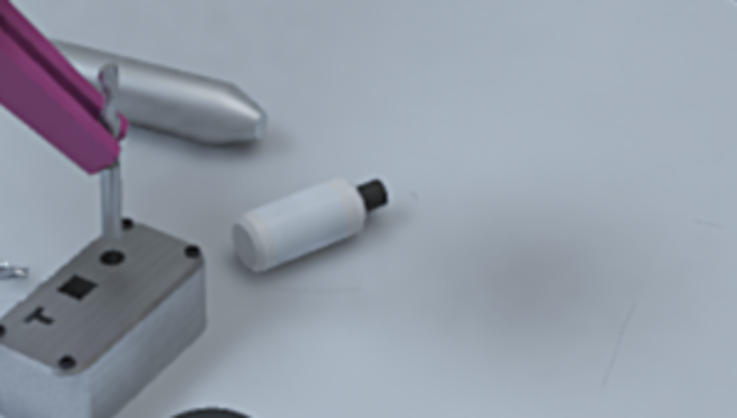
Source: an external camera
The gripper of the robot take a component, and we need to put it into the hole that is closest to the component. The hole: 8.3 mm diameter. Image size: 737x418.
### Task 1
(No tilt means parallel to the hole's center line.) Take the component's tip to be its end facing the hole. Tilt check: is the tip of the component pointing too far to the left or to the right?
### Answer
left
